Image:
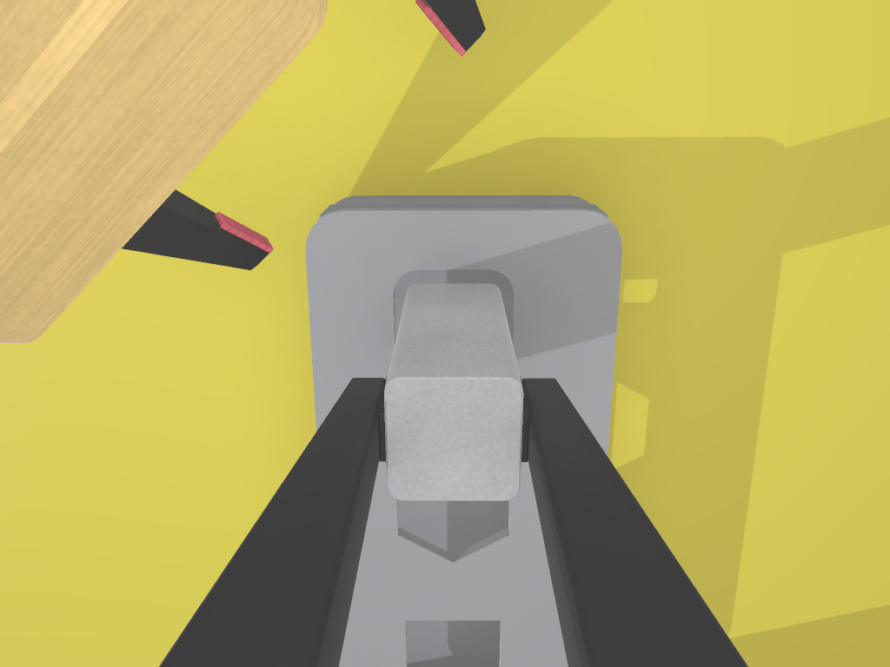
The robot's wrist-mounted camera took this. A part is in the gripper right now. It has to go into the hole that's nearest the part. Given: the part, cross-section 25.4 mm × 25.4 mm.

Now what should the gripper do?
It's lined up and straight, so slide it straight in.
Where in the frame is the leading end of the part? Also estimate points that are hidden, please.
(453, 328)
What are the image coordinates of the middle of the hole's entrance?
(453, 327)
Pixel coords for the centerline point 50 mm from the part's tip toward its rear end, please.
(453, 400)
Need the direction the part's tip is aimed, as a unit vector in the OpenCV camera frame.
[0.01, -0.31, 0.95]
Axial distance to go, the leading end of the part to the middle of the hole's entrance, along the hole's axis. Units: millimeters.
3.9 mm
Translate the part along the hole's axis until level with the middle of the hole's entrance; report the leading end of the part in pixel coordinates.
(453, 324)
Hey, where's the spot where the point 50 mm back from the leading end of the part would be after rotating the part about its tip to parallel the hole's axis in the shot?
(454, 400)
